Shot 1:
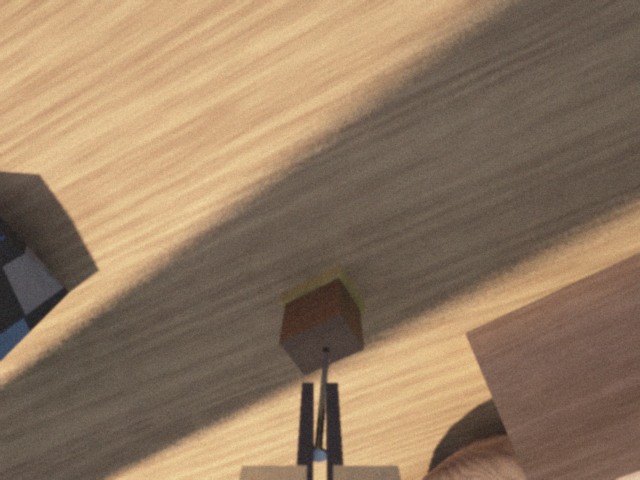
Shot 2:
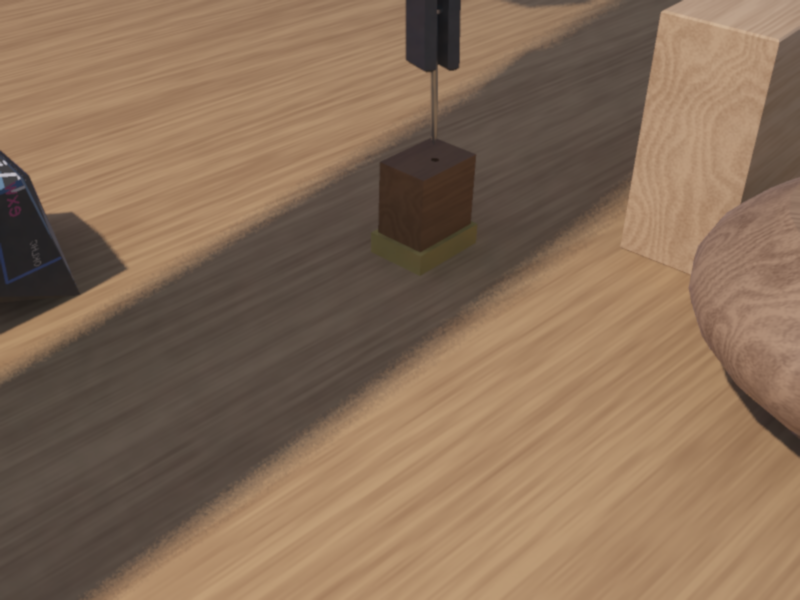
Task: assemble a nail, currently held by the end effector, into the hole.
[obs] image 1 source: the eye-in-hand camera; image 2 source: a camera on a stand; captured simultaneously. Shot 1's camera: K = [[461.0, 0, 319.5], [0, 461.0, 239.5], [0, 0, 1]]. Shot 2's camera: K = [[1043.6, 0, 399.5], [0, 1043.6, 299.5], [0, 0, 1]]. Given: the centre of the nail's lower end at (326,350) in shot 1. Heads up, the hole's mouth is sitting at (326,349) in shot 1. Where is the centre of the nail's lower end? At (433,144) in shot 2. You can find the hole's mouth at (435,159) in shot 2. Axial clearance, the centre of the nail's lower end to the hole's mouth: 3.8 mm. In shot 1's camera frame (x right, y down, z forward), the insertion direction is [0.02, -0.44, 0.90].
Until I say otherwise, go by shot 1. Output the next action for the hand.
Swing the nail's rear end 3° right, pivoting on its leading end. Move the nail 3 mm farther from the camera. Then slide it straight in.
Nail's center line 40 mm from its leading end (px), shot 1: (318,446)
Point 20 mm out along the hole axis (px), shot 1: (325,390)
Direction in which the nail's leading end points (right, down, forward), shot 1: [0.07, -0.44, 0.90]
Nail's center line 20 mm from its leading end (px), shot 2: (434,83)
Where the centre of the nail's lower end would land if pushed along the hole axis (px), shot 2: (433,156)
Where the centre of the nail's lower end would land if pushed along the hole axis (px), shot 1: (327,344)
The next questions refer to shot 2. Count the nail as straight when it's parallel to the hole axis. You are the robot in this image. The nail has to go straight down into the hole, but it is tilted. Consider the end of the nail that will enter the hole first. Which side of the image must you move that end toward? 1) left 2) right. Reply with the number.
1
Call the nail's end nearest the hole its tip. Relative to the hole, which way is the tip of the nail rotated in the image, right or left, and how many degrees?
Right, 3 degrees
